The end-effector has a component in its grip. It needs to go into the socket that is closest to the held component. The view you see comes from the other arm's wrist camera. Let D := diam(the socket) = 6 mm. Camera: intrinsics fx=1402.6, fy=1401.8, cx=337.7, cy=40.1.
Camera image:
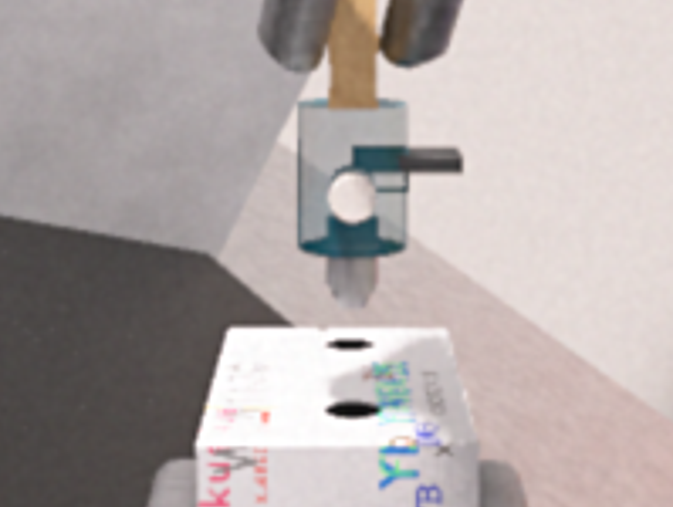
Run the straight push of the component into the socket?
Yes. It's lined up and straight, so guide it straight in.
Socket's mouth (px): [352, 410]
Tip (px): [352, 306]
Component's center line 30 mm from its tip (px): [352, 10]
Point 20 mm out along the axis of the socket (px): [352, 216]
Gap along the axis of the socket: 10.7 mm
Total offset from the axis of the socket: 0.3 mm
